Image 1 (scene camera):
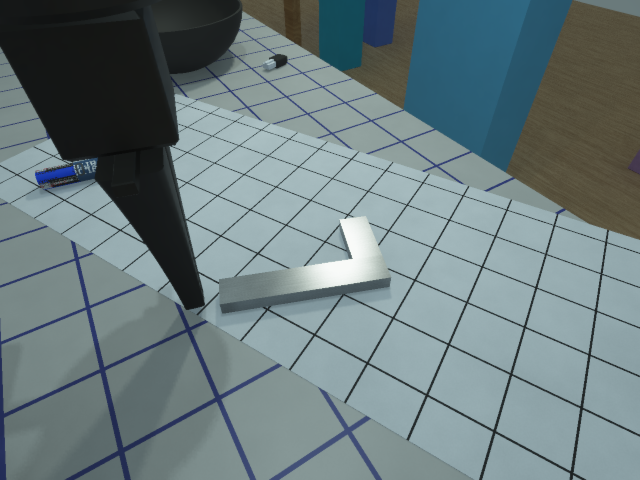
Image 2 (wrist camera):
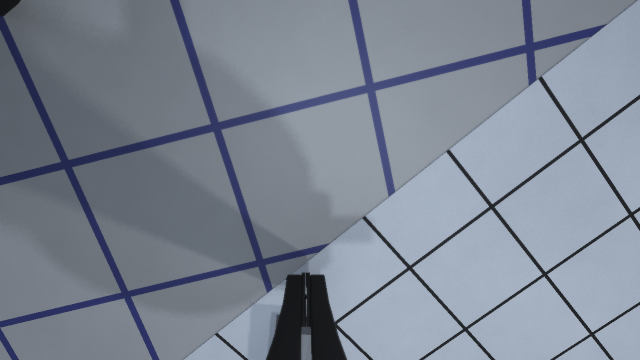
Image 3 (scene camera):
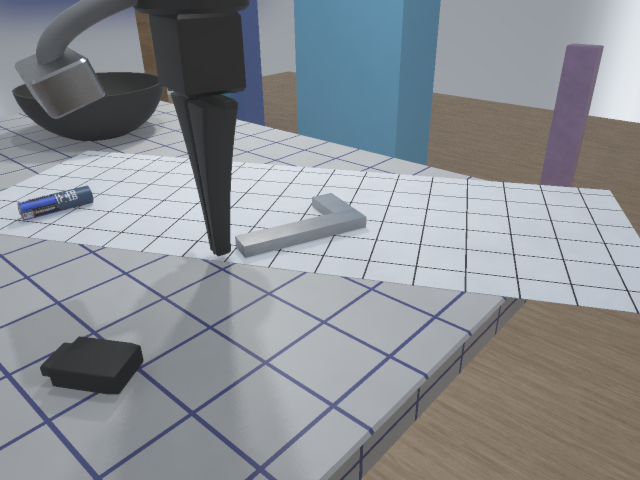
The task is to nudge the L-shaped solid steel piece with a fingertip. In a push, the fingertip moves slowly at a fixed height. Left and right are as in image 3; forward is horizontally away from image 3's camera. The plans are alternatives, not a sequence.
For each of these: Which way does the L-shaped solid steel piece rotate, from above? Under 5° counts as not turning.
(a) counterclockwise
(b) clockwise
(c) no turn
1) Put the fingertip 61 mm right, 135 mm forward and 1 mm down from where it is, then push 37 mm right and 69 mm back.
b
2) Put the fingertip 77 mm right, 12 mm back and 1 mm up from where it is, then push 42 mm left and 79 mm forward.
b
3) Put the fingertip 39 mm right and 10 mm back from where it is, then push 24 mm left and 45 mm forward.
b
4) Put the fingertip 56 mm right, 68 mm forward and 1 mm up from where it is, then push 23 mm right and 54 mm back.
a
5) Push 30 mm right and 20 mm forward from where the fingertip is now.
c
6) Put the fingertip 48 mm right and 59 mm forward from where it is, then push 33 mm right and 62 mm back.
a
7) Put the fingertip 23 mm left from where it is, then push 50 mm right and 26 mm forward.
c
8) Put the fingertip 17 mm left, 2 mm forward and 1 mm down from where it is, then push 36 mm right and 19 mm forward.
c
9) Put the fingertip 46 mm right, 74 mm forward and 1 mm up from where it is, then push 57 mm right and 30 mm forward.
b
